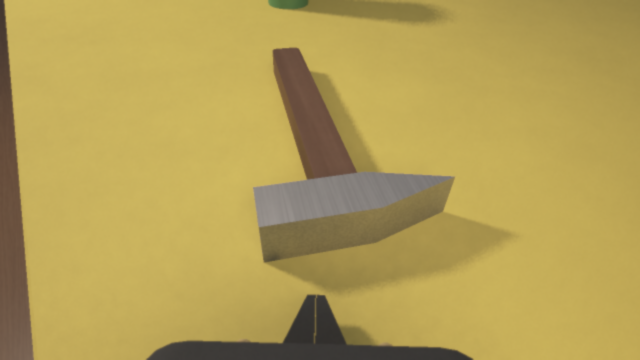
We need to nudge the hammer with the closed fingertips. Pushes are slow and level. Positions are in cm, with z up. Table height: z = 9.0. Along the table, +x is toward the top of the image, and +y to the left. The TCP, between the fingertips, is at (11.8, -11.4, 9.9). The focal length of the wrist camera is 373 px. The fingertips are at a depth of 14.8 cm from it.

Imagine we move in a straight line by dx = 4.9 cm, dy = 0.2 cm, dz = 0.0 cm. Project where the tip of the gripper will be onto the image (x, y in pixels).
(312, 210)

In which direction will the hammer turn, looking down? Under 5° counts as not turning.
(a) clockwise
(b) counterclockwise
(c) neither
a
